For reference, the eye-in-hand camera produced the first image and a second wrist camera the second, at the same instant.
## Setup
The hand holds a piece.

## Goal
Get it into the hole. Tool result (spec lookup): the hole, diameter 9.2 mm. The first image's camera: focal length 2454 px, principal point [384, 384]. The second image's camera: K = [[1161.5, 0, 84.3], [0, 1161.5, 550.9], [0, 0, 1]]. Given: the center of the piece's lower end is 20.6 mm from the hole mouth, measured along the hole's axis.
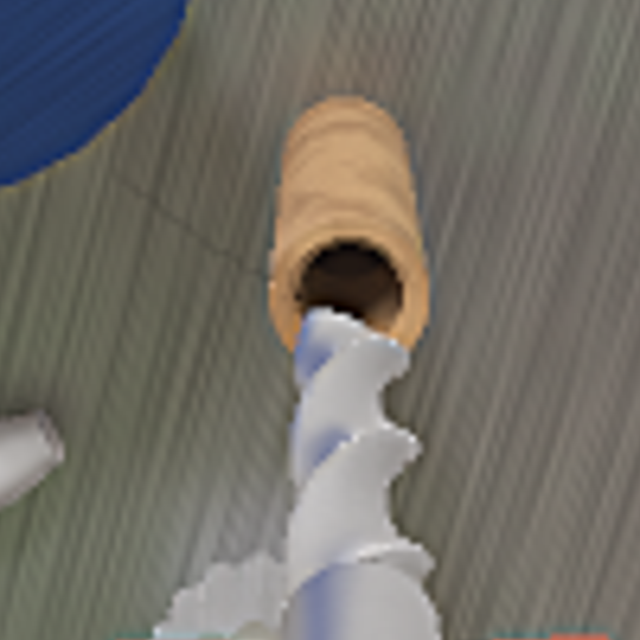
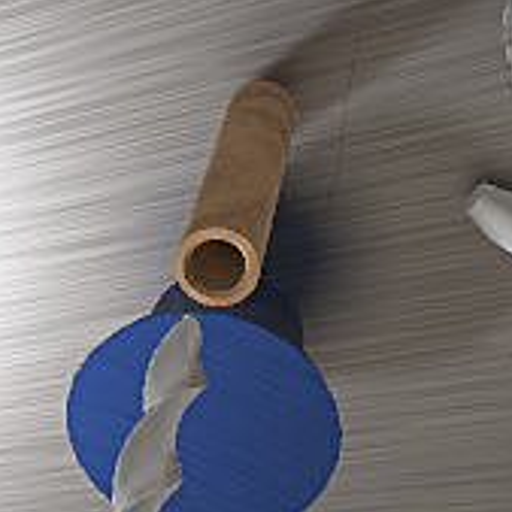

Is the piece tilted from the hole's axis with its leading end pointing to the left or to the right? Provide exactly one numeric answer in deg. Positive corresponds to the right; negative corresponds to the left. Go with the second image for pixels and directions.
0

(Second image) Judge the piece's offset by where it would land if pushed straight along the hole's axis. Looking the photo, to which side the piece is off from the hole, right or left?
Left

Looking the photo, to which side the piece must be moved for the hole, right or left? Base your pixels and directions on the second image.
Right

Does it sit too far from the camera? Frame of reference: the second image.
Yes.
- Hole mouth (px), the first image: [349, 298]
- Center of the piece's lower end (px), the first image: [351, 346]
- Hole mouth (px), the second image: [216, 267]
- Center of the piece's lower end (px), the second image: [188, 340]
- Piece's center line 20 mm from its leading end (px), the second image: [164, 419]
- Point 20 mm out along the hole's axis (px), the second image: [197, 334]
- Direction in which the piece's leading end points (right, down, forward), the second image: [0.22, -0.66, 0.72]
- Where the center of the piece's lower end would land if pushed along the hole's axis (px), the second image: [208, 271]
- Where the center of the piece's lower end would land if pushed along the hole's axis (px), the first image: [349, 282]
